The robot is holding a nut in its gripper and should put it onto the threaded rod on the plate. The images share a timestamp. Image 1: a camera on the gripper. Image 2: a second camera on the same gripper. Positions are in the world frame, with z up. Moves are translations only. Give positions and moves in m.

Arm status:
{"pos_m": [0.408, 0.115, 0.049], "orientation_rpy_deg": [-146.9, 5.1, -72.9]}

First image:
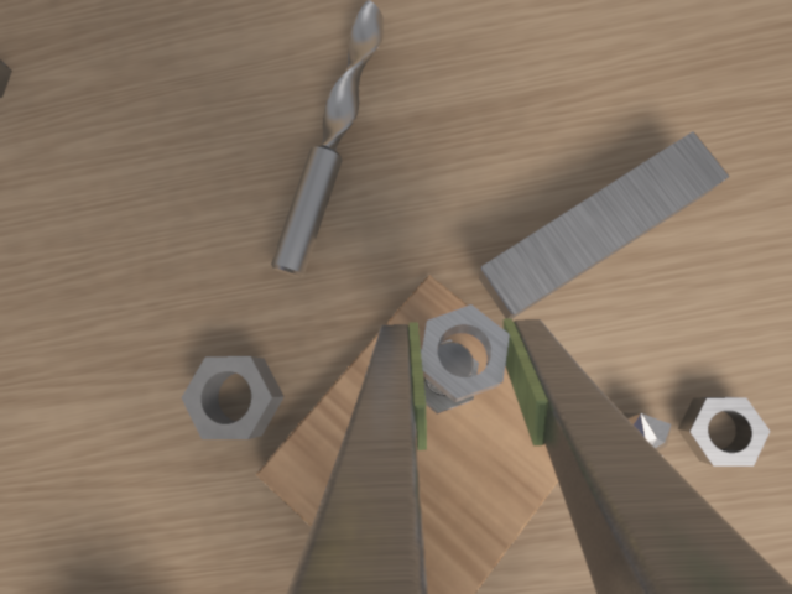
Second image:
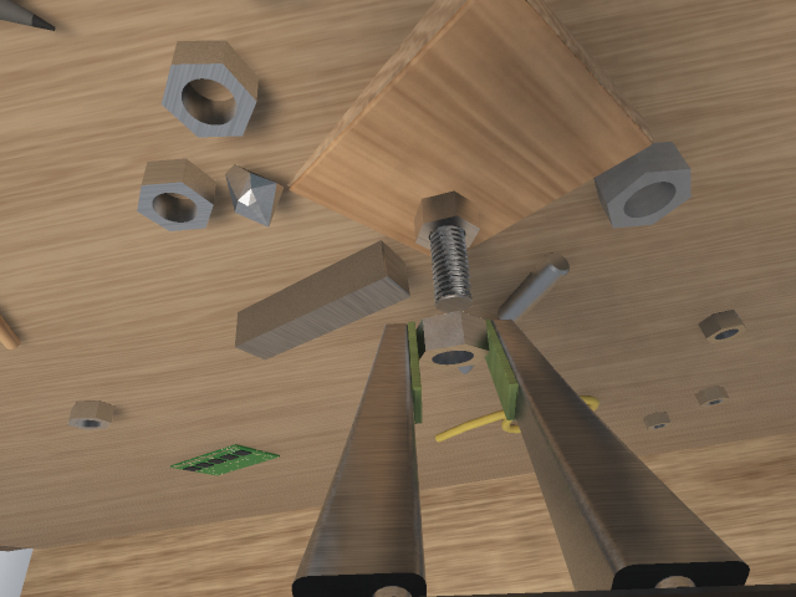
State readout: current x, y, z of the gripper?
[0.408, 0.115, 0.049]
